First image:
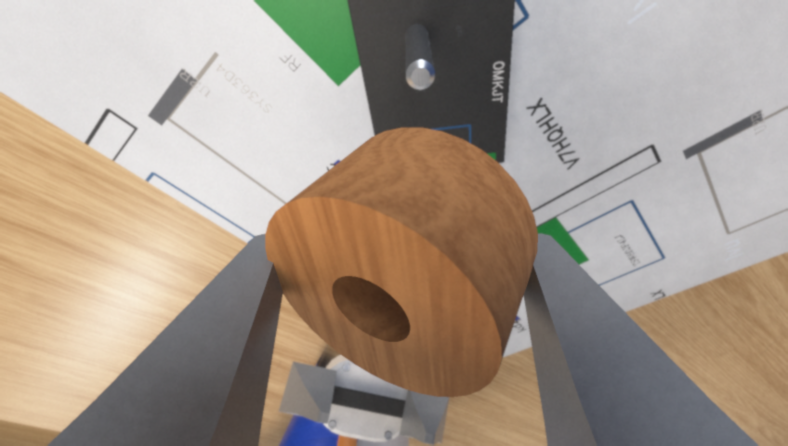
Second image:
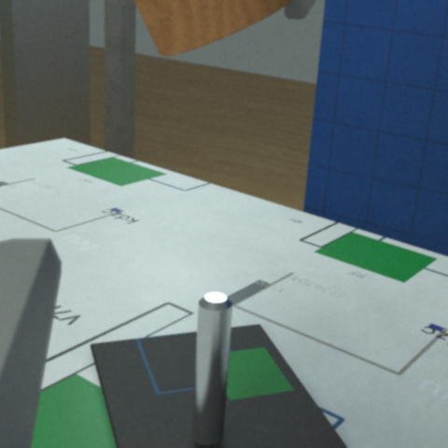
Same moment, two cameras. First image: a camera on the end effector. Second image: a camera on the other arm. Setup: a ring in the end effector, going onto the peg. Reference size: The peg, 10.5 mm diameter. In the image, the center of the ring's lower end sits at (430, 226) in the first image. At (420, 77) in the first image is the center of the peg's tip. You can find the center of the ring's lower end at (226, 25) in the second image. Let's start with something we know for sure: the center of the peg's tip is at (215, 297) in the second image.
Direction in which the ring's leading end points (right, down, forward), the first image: [0.46, -0.57, 0.68]
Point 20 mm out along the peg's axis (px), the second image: (219, 236)
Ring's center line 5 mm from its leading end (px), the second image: (219, 7)
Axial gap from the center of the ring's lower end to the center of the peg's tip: 80.2 mm
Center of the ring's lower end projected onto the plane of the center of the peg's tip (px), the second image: (211, 295)
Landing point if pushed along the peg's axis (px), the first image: (417, 72)
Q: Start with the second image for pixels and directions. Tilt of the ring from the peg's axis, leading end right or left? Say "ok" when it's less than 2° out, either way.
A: Right
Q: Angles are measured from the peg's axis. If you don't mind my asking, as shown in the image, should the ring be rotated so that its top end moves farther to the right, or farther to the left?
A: Its top end should move 27° farther to the right.
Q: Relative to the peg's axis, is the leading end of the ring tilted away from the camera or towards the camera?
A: Away
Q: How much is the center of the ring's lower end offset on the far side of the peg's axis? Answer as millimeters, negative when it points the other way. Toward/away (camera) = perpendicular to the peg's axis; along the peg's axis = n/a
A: 1.3
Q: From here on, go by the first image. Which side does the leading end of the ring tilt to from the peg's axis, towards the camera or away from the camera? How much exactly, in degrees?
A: 6° away
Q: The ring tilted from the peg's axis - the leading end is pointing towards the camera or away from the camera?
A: Away
